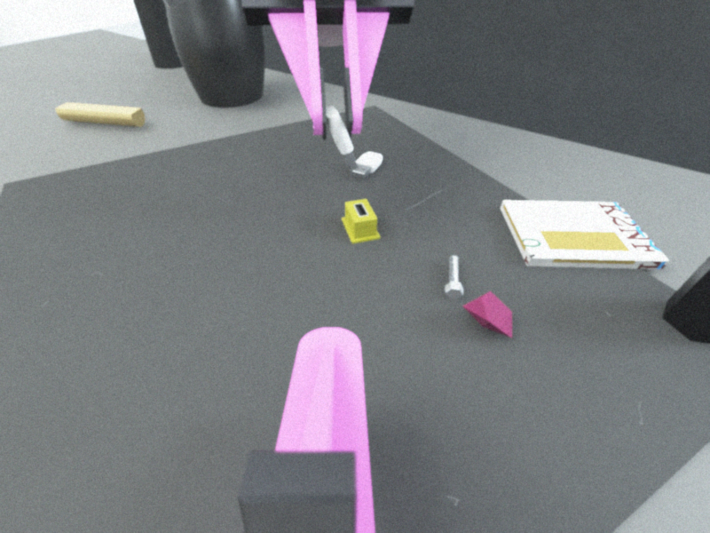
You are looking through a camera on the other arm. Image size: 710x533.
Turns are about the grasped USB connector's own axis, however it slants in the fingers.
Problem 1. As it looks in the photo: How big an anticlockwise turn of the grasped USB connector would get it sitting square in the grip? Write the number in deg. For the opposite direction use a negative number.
-11
